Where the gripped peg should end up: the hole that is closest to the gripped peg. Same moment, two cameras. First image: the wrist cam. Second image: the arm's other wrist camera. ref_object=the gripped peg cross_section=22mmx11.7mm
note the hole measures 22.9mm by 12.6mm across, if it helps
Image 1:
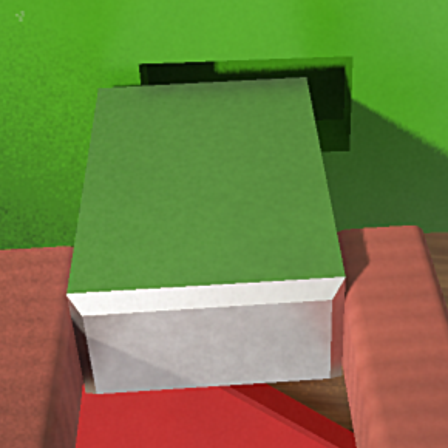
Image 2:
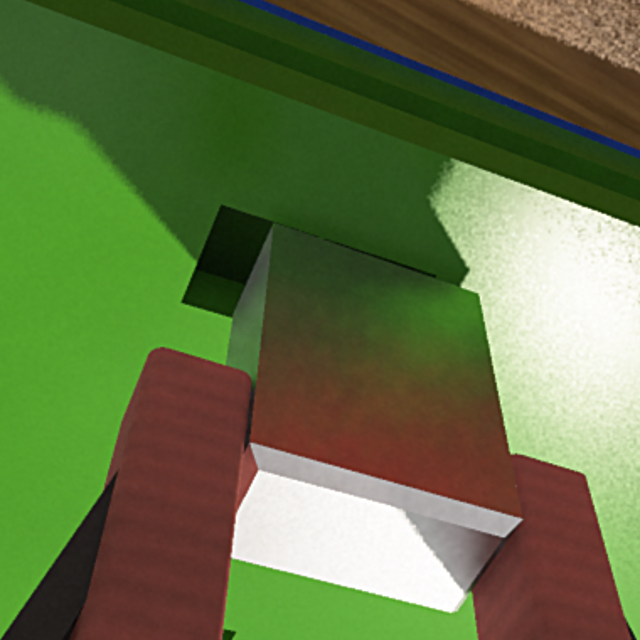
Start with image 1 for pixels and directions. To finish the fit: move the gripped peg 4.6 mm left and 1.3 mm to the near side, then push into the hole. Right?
No. That move goes the wrong way. Shift the gripped peg 4.6 mm right and 1.3 mm to the near side. Then guide it straight in.
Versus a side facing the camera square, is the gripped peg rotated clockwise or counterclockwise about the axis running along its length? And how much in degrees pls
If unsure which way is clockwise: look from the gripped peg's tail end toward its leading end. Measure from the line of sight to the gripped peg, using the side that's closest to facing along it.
counterclockwise, 2.1°
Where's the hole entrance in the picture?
x=247, y=108
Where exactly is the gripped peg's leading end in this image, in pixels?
x=205, y=121
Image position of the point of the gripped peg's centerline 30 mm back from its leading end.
x=210, y=326
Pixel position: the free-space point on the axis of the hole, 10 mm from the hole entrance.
x=249, y=163
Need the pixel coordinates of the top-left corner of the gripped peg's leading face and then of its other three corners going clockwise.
x=111, y=91, x=294, y=81, x=294, y=150, x=121, y=160
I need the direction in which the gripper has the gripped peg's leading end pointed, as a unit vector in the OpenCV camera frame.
[-0.06, -0.54, 0.84]
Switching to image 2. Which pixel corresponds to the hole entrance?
x=309, y=289
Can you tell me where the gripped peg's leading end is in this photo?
x=356, y=296
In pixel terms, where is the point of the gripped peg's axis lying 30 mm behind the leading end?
x=360, y=522
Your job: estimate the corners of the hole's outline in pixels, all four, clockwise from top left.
x=220, y=204, x=436, y=275, x=387, y=363, x=180, y=302
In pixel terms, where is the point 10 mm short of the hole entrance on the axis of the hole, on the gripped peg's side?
x=309, y=352
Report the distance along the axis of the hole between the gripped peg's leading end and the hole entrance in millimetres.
0.5 mm
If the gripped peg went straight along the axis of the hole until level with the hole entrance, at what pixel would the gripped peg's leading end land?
x=356, y=293
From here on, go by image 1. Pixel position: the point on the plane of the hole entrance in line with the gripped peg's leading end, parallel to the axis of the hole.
x=205, y=119
